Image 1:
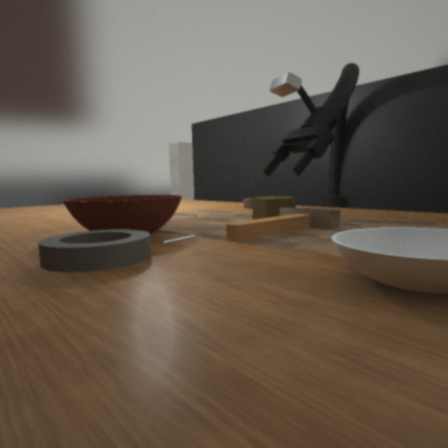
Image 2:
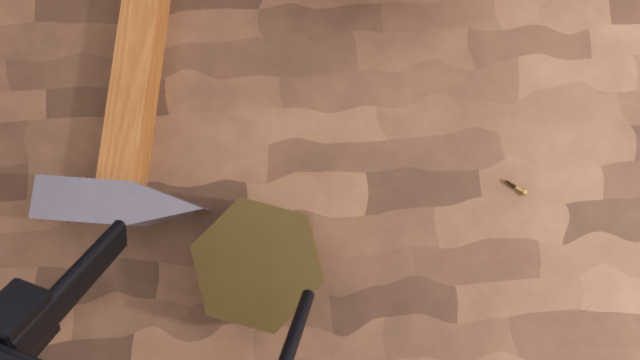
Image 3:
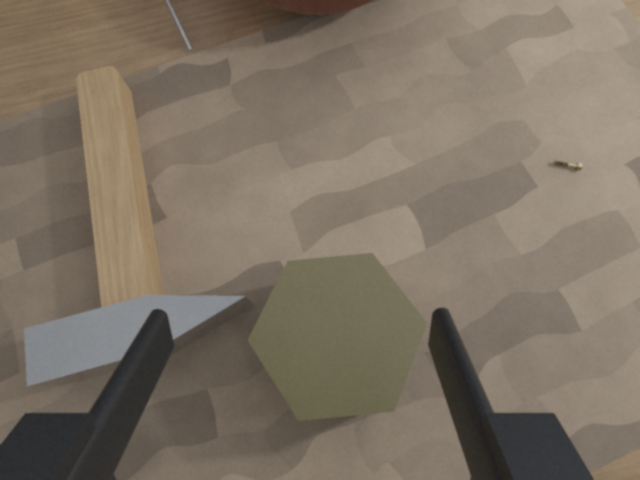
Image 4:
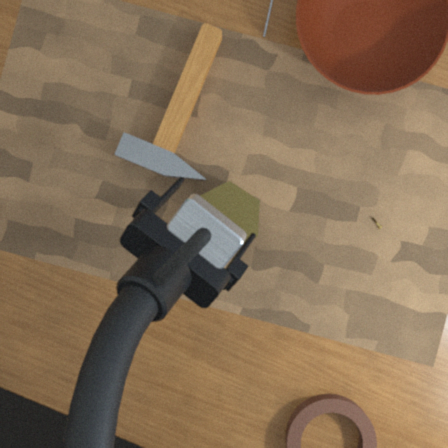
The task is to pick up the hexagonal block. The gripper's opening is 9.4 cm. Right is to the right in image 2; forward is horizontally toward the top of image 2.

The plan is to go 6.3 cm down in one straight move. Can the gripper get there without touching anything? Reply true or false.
false
